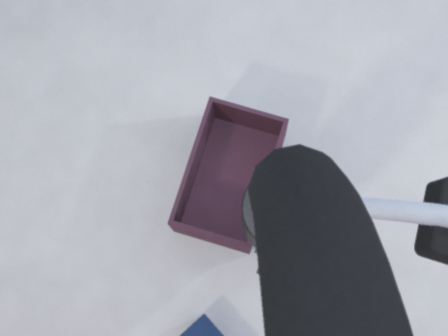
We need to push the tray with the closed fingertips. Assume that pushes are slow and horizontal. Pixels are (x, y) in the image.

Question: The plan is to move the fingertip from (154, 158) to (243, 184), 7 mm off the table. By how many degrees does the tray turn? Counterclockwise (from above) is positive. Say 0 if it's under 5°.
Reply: 0
